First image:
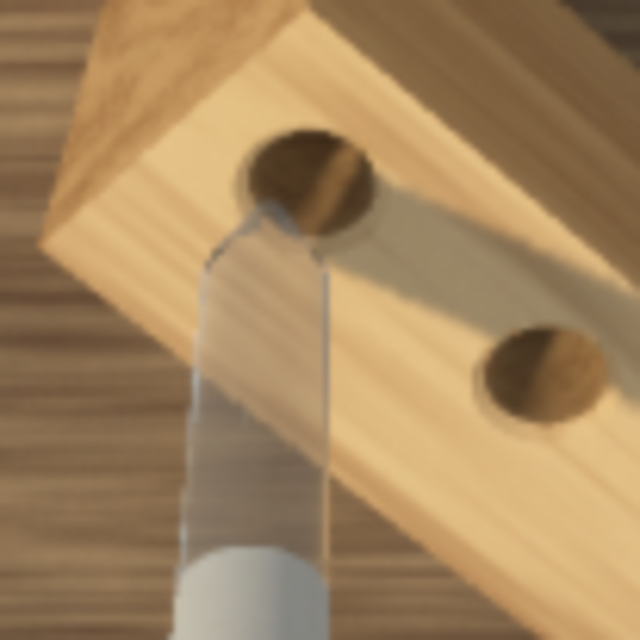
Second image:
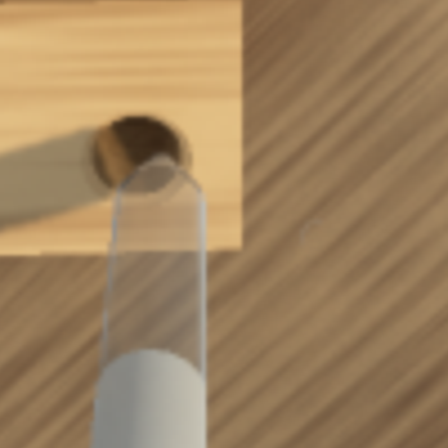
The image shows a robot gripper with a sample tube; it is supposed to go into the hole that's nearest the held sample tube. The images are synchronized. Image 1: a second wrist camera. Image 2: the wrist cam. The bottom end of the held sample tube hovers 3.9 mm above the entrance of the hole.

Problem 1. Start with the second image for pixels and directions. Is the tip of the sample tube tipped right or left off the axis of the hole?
Right

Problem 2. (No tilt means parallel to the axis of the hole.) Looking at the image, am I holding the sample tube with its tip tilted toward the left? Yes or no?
No

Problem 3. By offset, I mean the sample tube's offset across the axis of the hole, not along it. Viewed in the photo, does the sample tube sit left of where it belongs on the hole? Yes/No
No

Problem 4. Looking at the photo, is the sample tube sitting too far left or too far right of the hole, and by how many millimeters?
Too far right, 2.8 mm

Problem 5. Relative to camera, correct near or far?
Far

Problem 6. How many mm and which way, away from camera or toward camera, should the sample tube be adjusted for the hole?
1.8 mm away from the camera.
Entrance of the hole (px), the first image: [311, 191]
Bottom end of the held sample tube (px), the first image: [268, 212]
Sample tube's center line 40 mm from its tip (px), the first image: [252, 602]
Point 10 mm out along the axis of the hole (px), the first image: [305, 266]
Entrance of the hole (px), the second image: [136, 161]
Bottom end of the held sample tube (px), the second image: [161, 163]
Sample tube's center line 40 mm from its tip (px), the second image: [151, 396]
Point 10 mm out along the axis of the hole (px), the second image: [138, 208]
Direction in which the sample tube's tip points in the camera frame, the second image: [0.04, -0.34, 0.94]
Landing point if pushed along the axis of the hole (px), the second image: [160, 146]
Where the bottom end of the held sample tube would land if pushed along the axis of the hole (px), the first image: [271, 184]

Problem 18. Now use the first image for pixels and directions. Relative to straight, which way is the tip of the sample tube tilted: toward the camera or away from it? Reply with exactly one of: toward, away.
toward

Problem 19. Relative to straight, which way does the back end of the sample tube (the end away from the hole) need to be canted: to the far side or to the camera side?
Camera side
